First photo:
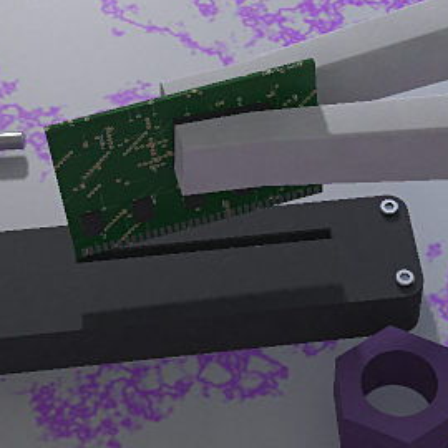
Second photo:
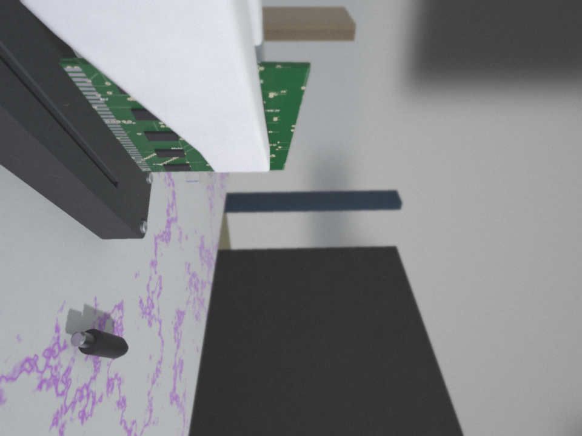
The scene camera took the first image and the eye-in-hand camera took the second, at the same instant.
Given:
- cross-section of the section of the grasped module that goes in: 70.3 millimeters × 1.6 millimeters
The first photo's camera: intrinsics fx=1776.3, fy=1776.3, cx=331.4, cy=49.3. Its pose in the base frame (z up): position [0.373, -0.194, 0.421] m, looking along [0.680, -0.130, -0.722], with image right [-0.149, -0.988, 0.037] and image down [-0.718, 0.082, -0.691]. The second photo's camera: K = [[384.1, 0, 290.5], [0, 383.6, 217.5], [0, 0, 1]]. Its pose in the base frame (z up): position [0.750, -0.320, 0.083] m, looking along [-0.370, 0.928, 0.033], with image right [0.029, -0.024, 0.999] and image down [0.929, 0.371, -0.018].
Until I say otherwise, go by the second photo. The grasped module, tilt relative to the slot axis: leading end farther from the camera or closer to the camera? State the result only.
Closer
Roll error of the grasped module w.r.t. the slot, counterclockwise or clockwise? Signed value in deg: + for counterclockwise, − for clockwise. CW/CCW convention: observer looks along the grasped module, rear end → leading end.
9
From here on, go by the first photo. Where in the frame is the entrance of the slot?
[204, 245]
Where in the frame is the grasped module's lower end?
[200, 223]
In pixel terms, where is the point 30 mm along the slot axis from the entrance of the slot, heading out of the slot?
[202, 177]
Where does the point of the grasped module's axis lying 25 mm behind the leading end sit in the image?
[192, 169]
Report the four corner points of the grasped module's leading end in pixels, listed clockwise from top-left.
[80, 253], [316, 189], [318, 194], [81, 257]
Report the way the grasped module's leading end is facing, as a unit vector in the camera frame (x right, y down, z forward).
[0.03, 0.65, 0.76]
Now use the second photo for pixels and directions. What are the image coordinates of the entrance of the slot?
[72, 132]
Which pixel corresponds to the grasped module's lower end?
[112, 131]
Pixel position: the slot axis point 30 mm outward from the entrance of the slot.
[171, 131]
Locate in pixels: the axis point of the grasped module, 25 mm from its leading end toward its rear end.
[194, 130]
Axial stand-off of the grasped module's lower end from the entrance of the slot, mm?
12 mm
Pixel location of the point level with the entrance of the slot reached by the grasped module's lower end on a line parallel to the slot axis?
[74, 131]
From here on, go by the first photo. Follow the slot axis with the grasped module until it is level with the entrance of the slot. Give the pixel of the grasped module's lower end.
[201, 248]
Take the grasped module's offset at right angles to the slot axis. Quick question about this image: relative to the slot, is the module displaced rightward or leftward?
It's displaced leftward.
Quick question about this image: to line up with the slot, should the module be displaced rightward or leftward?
It should be displaced rightward.
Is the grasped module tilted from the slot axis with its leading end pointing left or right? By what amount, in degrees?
4 degrees right
